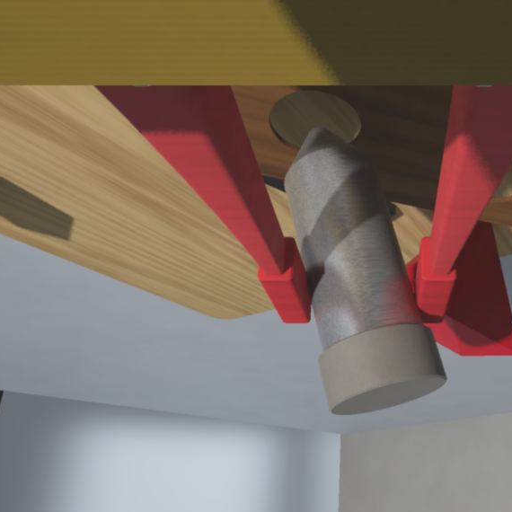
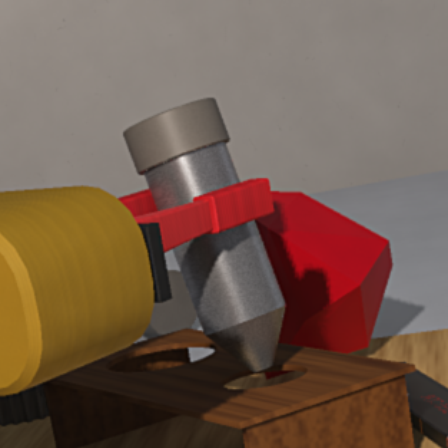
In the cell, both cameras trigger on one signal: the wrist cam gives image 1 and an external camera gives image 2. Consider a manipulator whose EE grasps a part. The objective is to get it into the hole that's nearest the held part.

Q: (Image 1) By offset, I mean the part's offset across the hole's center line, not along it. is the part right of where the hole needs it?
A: yes

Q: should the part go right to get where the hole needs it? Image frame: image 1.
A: no

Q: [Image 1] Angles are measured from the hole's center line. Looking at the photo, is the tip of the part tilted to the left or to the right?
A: To the left.

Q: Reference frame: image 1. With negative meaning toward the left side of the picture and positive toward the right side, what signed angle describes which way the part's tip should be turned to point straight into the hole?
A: +15°

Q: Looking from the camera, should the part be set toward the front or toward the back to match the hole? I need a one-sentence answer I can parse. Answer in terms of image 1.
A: It should be set toward the front.

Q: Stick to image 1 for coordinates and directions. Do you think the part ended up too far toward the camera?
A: No
